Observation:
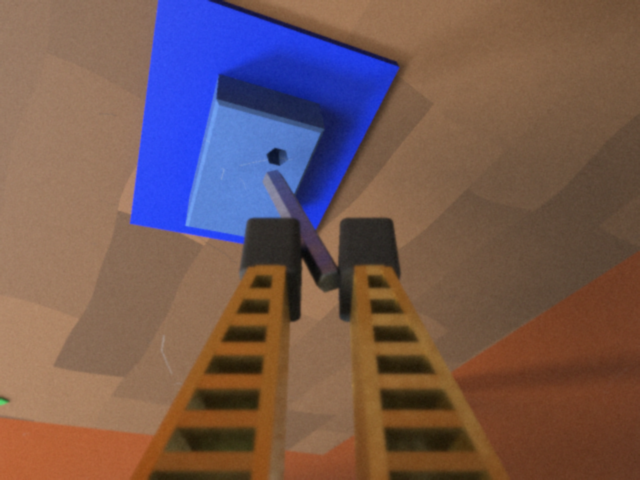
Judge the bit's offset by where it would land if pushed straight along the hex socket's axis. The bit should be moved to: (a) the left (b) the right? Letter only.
b
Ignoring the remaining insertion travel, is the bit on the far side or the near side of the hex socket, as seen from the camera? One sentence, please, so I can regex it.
It is on the near side.
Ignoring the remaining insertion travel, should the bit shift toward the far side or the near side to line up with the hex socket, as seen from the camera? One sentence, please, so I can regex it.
It should shift toward the far side.
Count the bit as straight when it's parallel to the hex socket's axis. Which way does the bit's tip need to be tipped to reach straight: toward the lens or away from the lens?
Toward the lens, by 9°.
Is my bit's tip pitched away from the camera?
Yes.
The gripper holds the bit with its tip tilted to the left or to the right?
The tip is tilted to the left.
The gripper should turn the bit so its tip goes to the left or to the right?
So the tip goes to the right.
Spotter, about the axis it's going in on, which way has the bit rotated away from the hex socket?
Counterclockwise
